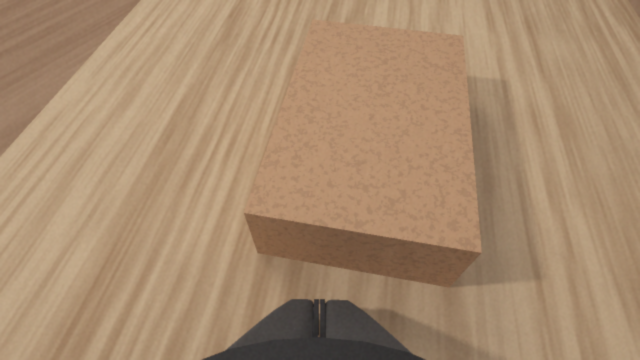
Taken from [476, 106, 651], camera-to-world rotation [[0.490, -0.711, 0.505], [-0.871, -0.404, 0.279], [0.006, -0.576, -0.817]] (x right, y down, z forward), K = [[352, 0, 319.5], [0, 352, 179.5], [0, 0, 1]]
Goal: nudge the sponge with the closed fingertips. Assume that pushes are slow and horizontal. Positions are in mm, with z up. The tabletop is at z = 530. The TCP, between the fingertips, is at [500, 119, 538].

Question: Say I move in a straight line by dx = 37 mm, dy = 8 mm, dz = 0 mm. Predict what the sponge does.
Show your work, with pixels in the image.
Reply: The push goes from [319, 318] to [348, 214].
In the image, it goes mostly up.
The center of mass is at [370, 133]. Projected to the push's height, it's at [368, 144].
The push's line passes through the center of mass.
Pushing up, through the center of mass, slides it with almost no turn.
Answer: It slides along with almost no turn.
